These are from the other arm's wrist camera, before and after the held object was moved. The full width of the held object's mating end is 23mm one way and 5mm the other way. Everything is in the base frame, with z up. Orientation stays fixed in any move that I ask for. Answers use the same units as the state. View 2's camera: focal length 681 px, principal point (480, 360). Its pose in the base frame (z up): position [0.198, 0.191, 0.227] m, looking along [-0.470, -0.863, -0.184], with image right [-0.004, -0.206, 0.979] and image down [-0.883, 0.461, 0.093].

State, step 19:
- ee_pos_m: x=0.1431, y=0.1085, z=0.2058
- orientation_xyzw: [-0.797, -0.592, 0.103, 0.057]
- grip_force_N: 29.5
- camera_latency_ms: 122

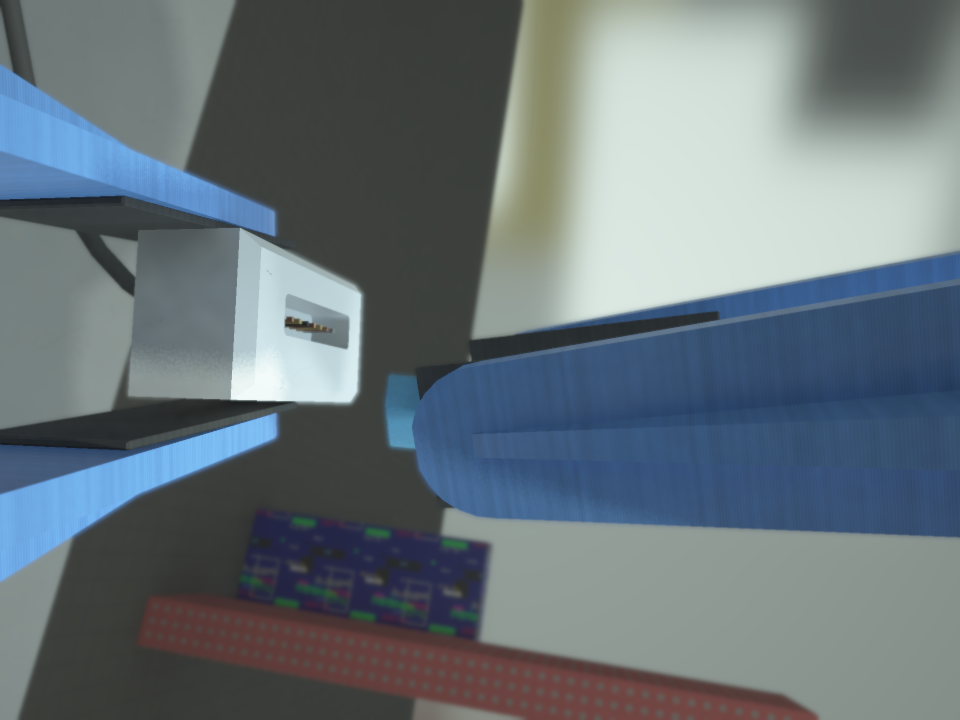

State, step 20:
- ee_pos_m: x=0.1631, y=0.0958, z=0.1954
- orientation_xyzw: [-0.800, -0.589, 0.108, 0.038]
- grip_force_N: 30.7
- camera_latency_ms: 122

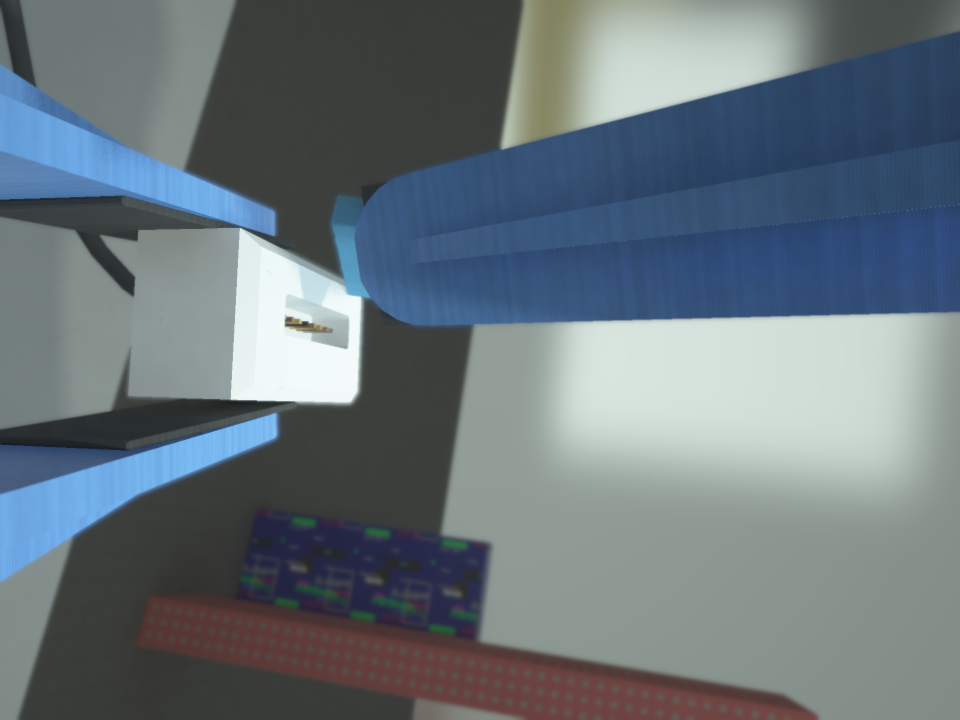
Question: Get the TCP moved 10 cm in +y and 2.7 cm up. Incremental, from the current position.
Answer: x=0.0000, y=0.1000, z=0.0270
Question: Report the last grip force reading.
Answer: 30.7 N
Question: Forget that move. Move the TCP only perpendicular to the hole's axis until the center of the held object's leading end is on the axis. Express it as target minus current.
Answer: x=-0.0098, y=0.0061, z=0.0009
